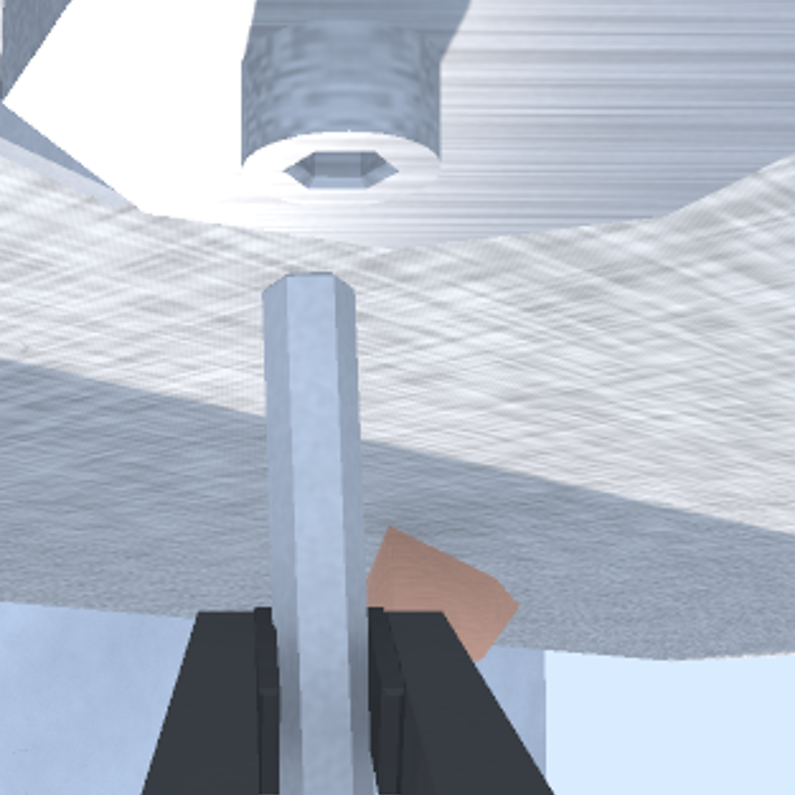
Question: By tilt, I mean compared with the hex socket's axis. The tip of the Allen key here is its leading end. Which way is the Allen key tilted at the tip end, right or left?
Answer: Left

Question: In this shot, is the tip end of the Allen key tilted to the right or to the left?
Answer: It's tilted to the left.

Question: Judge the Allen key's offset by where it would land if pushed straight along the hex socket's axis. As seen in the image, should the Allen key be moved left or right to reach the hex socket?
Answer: Right

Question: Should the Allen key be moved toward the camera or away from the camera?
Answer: away from the camera

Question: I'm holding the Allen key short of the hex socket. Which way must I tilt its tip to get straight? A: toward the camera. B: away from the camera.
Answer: A
